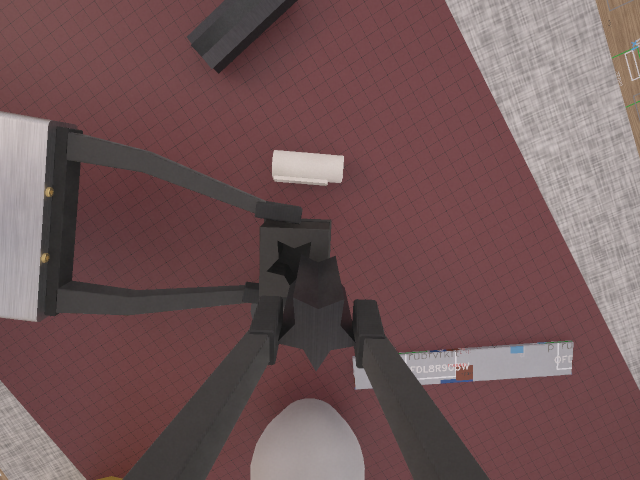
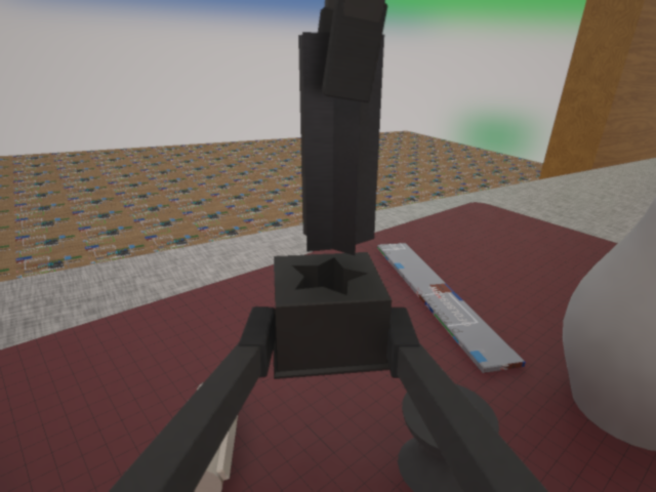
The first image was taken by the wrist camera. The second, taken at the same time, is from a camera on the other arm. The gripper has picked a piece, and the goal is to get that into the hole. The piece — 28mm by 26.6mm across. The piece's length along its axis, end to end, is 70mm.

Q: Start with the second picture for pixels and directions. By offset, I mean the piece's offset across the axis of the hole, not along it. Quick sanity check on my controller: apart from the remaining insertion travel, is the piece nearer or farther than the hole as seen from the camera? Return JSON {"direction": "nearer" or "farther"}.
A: {"direction": "farther"}
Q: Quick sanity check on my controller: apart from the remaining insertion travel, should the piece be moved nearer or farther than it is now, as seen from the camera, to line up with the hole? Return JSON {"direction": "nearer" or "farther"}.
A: {"direction": "nearer"}
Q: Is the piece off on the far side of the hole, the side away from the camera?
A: Yes
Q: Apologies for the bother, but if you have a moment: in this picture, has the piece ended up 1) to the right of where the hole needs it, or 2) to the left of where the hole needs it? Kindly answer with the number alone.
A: 1
